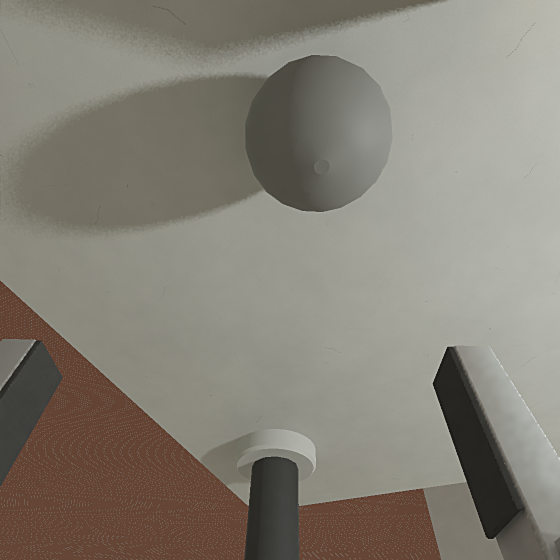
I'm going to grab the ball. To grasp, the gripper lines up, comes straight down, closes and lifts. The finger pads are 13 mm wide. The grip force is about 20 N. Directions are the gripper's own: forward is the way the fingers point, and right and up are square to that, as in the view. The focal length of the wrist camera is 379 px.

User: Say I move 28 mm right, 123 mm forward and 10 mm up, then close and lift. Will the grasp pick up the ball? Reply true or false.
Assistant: true
